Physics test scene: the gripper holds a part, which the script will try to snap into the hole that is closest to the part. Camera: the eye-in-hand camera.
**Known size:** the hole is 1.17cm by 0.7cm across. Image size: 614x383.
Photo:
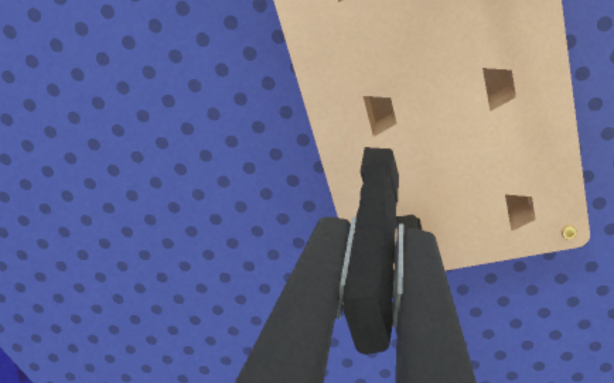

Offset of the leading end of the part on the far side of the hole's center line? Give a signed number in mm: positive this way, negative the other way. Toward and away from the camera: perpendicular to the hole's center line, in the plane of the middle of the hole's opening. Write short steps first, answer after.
Tip at (383, 164), hole at (381, 113)
Gap along the axis ≈ 23.5 mm
Pushed straight in, it lands at (386, 131)
Its miss has a component of 16.7 px away from the camera
Scale that way ≈ 3.62 px/mm
Offset = 16.7 / 3.62 = 4.6 mm
Final answer: 4.6
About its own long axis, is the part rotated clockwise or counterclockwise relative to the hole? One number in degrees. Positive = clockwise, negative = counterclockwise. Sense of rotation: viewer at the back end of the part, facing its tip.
-1
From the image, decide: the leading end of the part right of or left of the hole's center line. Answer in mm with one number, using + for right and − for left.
1.9
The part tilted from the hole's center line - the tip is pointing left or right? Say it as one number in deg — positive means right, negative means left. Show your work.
Tip at (383, 164)
50 mm back along its center line: (371, 280)
If it were straight, that would be at (371, 280)
The difference has a component of 0.0 px right
At about 6.28 px/mm, that's 0.0 / 6.28 = 0.0 mm
Its back end leans asin(0.0 / 50) = 0° that way
Final answer: 0
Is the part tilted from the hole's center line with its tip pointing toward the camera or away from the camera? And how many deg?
0°
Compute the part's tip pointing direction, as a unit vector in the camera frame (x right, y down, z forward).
[0.09, -0.42, 0.90]
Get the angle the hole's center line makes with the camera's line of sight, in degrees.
17°
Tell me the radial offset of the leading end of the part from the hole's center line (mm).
5.0 mm
